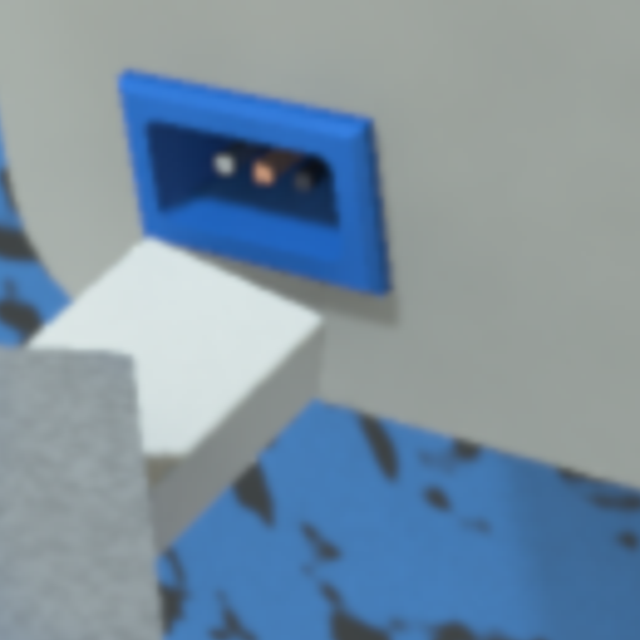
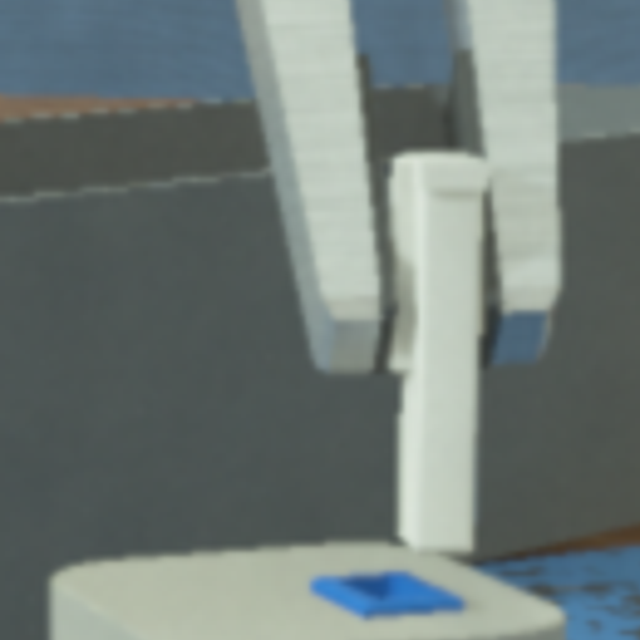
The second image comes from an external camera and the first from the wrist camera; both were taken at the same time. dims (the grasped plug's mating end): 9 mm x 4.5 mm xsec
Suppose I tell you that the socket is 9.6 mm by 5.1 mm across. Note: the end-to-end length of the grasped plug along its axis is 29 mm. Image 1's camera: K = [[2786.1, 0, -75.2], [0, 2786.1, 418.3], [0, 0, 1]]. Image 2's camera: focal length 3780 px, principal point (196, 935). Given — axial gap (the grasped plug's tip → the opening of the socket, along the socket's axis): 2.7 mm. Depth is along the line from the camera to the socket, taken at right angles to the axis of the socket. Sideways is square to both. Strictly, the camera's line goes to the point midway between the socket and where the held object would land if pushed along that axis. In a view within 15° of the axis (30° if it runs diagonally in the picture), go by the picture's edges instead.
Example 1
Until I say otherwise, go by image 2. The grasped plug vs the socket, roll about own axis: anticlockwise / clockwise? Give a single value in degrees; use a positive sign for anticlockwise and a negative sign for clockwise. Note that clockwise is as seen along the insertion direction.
-14

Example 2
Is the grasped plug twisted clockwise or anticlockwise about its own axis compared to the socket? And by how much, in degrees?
clockwise, 14°

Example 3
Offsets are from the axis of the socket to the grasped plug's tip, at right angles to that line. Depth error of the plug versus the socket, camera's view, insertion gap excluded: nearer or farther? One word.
farther

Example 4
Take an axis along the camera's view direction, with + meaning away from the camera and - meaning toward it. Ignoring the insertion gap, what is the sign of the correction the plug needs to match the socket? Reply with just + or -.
-

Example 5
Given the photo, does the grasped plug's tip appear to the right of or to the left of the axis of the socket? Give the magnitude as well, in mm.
right, 3.7 mm

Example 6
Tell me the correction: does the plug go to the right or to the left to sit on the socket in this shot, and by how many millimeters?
To the left, 3.7 millimeters

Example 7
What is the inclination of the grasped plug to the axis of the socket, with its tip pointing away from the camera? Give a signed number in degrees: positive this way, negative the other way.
-2

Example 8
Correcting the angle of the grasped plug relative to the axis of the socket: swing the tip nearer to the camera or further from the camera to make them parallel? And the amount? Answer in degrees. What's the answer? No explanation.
further, 2°
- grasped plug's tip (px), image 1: (234, 313)
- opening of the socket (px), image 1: (242, 189)
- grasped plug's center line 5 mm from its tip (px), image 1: (166, 377)
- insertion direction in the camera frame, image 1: [0.64, -0.51, 0.57]
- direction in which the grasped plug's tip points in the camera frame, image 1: [0.62, -0.55, 0.57]
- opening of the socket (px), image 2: (386, 586)
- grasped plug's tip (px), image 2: (436, 544)
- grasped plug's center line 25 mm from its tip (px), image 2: (443, 208)
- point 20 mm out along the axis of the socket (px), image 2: (385, 319)
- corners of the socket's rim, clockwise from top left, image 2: (333, 578), (395, 573), (441, 594), (377, 600)
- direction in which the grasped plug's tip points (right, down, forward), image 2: [-0.01, 0.97, 0.24]
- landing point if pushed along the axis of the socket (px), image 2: (436, 580)
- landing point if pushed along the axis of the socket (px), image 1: (271, 282)
